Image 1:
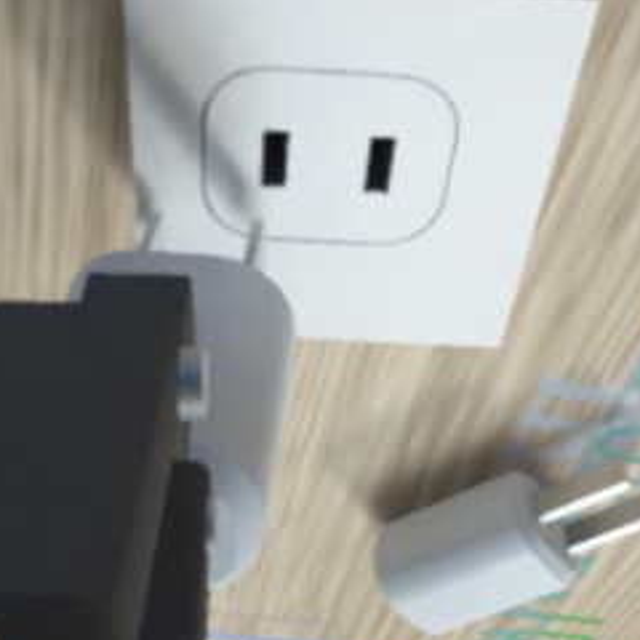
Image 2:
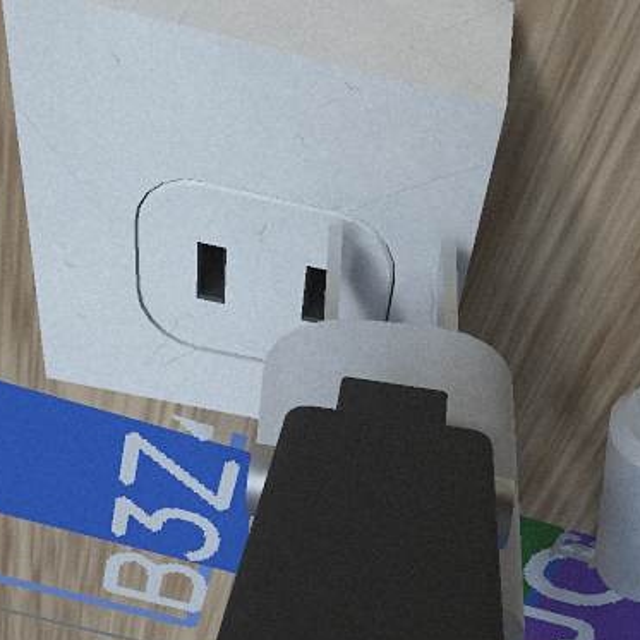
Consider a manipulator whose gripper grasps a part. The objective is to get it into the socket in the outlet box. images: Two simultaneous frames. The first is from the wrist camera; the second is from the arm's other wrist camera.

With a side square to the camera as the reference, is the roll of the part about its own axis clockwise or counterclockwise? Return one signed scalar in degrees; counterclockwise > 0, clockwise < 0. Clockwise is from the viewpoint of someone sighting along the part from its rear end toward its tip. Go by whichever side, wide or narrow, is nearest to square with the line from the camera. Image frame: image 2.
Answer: -4
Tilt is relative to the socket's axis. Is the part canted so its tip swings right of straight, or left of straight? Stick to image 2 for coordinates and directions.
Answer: Left
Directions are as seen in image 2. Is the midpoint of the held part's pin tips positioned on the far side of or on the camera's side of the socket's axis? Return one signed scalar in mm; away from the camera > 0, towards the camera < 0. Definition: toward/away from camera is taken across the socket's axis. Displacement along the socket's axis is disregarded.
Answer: -11.5
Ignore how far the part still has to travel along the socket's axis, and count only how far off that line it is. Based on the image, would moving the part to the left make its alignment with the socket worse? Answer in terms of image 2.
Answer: No
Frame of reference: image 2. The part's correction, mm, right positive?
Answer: -13.2 mm
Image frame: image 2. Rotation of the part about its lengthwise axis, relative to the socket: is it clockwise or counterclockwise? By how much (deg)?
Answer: Counterclockwise, 3 degrees
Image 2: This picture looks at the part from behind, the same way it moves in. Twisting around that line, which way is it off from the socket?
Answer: Counterclockwise.
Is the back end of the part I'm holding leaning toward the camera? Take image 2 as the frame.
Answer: No.
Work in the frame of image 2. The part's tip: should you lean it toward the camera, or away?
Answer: away
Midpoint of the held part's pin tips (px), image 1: (209, 236)
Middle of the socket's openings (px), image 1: (327, 162)
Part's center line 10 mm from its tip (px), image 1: (196, 279)
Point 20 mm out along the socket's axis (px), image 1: (330, 272)
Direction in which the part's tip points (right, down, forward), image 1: [0.09, -0.69, 0.72]
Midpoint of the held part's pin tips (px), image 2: (390, 249)
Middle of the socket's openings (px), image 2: (264, 285)
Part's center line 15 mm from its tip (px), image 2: (389, 349)
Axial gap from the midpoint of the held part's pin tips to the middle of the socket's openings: 2.2 mm
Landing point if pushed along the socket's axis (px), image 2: (392, 238)
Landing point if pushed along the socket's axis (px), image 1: (210, 225)
